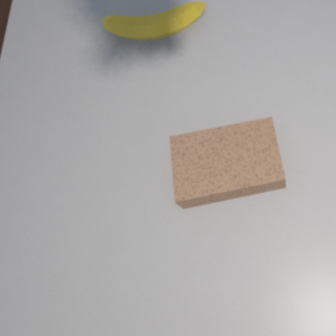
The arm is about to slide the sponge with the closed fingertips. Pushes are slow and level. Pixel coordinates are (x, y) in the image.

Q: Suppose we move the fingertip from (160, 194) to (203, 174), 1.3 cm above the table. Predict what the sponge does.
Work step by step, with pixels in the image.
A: In the image, it goes mostly right.
The center of mass is at (228, 162).
The push's line passes through the center of mass.
Pushing right, through the center of mass, slides it with almost no turn.
Answer: It slides along with almost no turn.
